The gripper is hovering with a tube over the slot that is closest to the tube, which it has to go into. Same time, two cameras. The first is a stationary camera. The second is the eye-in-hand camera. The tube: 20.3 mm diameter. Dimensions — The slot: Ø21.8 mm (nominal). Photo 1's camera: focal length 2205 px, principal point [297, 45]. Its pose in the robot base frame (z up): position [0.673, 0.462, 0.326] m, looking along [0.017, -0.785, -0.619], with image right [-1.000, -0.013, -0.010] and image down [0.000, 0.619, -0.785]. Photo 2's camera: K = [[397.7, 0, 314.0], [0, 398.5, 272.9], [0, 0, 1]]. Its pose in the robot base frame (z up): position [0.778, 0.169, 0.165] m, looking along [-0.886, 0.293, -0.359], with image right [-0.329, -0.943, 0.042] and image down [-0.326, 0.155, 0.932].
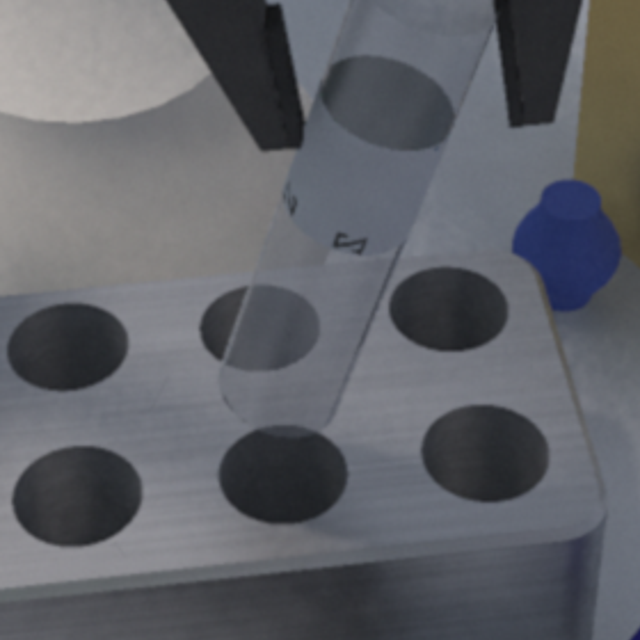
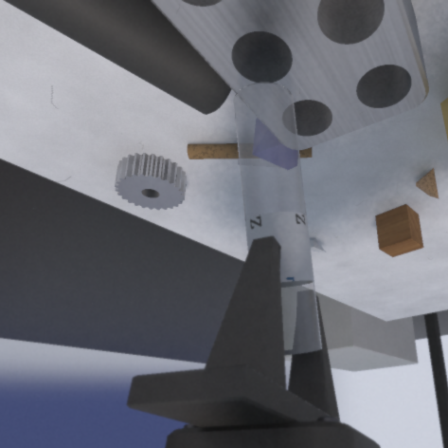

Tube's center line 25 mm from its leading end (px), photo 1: [317, 287]
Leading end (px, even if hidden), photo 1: [277, 392]
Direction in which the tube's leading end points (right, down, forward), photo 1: [-0.25, 0.75, 0.61]
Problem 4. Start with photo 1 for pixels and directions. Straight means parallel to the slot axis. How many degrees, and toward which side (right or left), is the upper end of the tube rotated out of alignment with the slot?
15° to the right
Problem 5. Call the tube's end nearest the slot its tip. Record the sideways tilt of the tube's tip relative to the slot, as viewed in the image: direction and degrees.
Left, 15°
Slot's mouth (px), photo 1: [283, 473]
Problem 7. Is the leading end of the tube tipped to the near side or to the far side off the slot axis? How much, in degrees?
1° to the far side
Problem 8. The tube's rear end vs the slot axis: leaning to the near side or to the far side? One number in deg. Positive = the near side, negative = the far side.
1
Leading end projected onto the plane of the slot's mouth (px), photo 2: [263, 57]
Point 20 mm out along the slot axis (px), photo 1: [281, 391]
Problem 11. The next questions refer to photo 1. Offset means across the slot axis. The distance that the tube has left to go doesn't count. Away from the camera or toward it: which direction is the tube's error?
Away from the camera.
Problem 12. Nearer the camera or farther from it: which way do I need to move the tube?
Nearer the camera.
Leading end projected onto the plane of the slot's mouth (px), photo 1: [279, 470]
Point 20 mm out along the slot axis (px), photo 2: [262, 102]
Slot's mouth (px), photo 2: [262, 59]
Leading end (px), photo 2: [263, 98]
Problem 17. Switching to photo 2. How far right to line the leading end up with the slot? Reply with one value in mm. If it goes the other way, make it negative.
-0.4
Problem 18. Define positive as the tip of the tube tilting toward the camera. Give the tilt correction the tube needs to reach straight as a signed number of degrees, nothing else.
-14
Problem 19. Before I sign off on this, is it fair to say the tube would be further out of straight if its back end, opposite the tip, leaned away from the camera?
Yes
